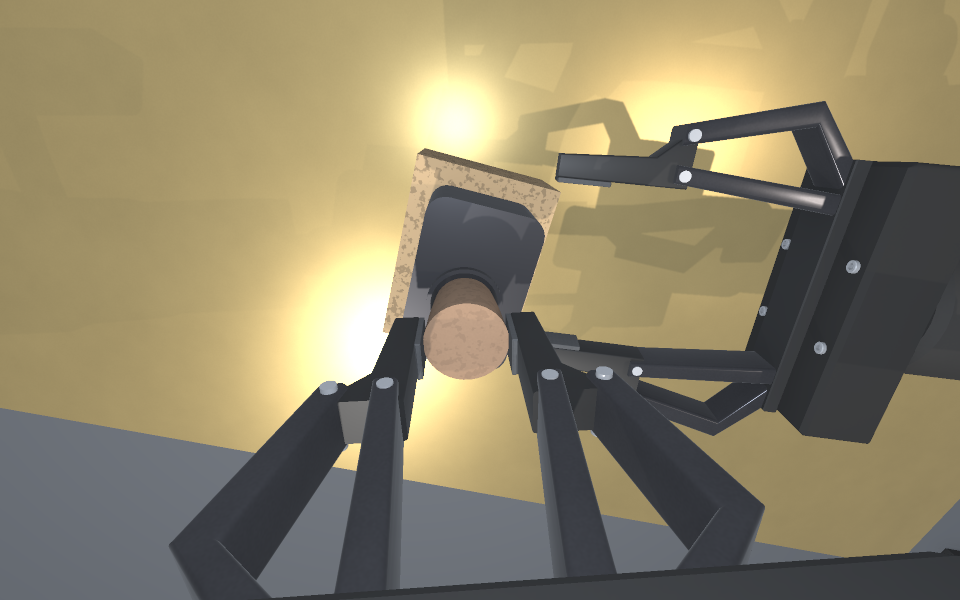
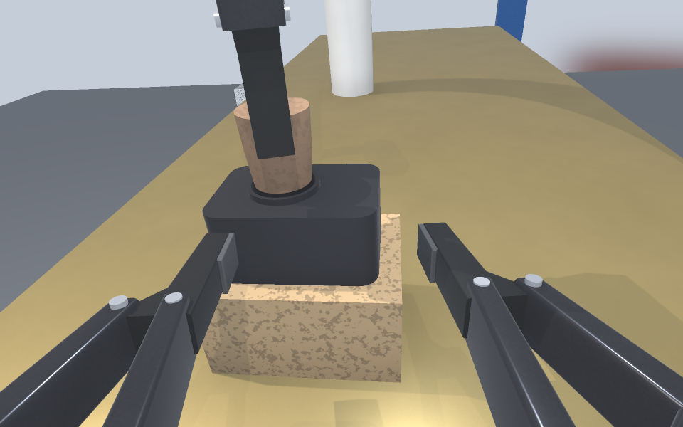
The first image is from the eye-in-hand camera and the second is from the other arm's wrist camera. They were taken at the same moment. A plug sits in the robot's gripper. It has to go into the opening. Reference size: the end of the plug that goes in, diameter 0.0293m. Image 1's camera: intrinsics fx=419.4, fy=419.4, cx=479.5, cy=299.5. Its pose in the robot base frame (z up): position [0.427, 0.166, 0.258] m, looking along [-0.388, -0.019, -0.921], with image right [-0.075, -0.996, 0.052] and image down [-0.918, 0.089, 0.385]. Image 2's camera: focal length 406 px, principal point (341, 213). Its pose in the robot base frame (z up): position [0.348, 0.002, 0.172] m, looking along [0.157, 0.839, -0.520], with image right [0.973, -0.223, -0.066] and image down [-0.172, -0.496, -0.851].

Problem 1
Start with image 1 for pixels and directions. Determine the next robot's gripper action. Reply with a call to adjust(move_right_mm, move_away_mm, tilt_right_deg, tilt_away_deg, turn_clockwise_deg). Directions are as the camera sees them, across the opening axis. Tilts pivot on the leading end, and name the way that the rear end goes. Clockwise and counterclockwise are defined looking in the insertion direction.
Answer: adjust(-0.1, 0.0, 0, 0, 0)
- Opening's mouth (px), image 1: (464, 305)
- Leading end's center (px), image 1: (464, 306)
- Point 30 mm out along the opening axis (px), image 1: (465, 337)
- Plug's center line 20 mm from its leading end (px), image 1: (465, 326)
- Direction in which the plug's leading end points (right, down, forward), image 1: [-0.05, -0.39, 0.92]
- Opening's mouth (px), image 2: (283, 181)
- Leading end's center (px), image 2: (283, 179)
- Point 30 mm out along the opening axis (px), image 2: (273, 117)
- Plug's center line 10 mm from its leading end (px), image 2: (280, 159)
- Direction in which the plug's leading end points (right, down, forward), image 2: [0.07, 0.85, 0.52]
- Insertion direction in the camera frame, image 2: [0.07, 0.85, 0.52]
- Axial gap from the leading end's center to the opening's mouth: 1.1 mm
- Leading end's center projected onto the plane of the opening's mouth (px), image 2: (283, 181)
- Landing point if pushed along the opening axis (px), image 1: (464, 305)

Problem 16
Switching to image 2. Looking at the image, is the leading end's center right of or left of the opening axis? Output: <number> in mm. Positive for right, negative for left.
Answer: 0.0
